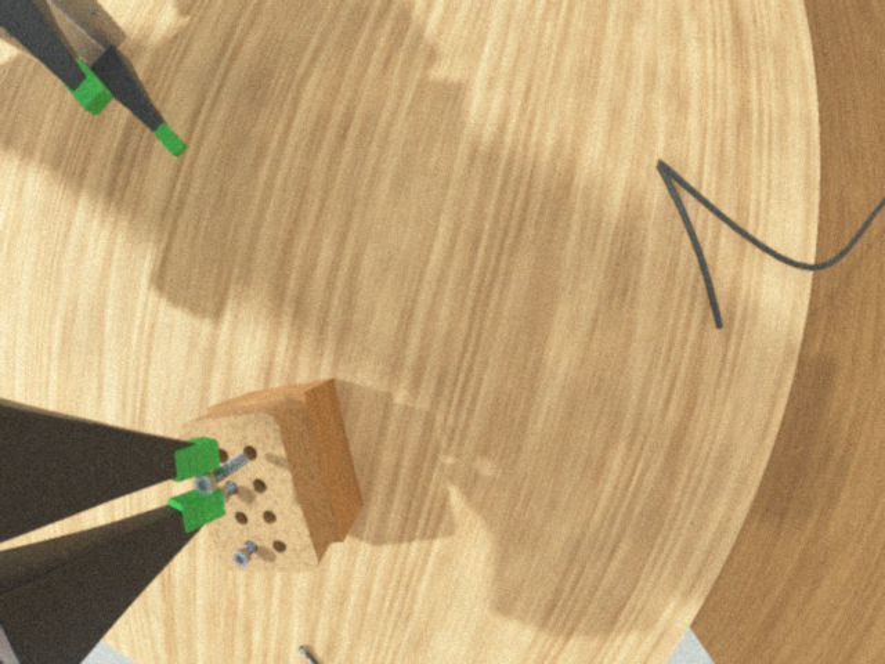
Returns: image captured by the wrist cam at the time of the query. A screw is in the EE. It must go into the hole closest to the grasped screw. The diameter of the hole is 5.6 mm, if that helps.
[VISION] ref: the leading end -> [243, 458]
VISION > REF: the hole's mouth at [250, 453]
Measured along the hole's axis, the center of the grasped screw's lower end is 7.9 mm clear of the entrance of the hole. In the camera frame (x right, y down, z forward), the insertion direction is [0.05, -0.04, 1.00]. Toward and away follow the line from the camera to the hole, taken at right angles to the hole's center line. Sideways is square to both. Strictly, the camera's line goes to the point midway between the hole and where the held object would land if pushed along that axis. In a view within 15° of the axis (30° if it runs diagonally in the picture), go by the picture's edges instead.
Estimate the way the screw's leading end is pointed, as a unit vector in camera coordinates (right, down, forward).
[0.05, -0.04, 1.00]
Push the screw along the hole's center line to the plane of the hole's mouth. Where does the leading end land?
[254, 451]
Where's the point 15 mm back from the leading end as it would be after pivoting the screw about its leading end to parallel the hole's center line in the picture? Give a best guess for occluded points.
[220, 474]
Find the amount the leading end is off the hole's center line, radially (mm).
1.8
